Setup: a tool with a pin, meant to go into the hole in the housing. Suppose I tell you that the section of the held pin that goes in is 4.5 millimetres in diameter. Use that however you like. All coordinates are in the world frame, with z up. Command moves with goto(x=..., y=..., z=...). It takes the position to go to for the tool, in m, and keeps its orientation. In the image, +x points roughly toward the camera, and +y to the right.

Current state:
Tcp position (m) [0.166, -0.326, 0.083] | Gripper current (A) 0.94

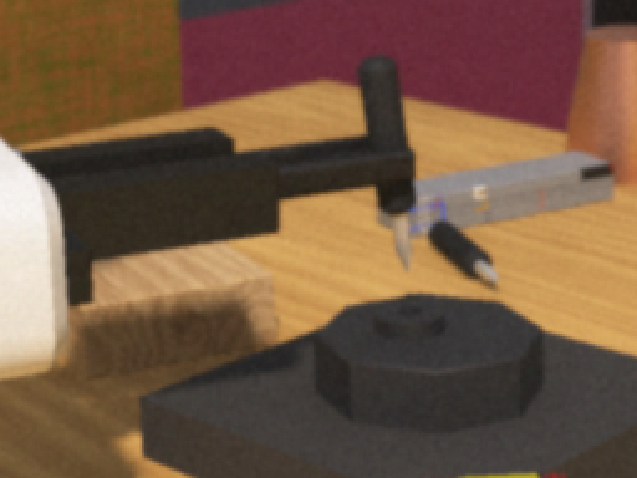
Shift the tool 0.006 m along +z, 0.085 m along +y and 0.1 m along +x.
goto(x=0.266, y=-0.241, z=0.089)
